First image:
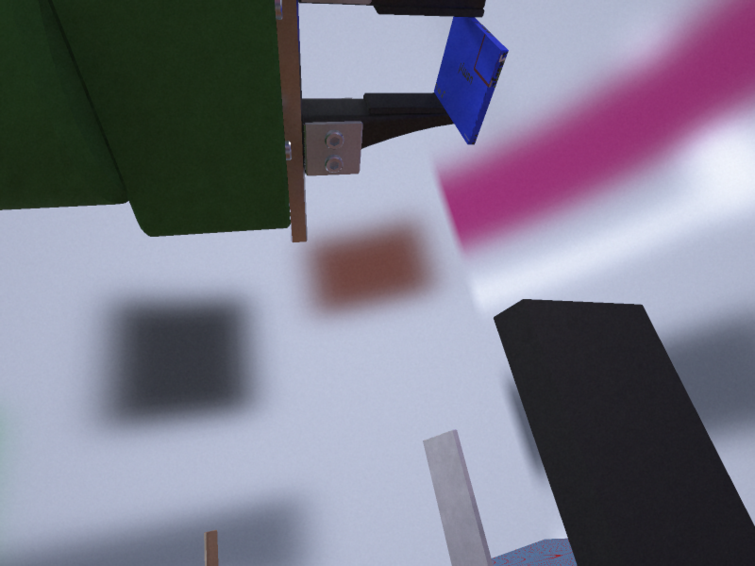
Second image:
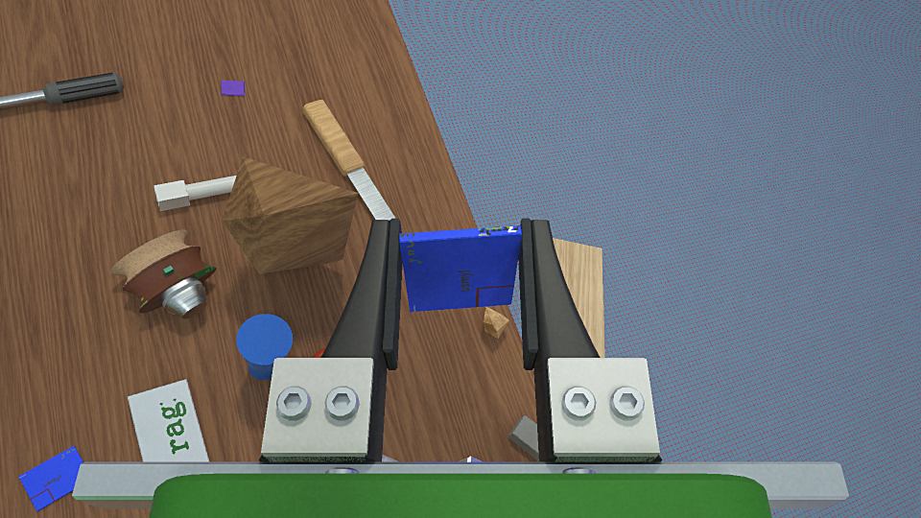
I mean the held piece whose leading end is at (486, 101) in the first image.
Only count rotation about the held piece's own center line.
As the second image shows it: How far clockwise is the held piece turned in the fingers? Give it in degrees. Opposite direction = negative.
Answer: -5

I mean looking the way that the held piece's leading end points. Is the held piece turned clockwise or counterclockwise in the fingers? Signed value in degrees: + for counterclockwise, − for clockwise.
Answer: +5
